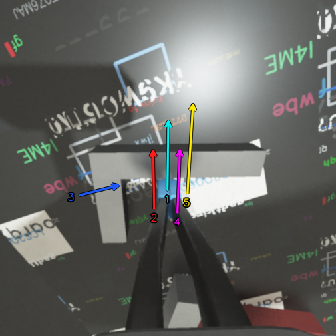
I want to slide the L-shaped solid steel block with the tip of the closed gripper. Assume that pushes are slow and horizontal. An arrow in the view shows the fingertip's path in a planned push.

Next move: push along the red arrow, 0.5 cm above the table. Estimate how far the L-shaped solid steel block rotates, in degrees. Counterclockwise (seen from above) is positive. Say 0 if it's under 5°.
0
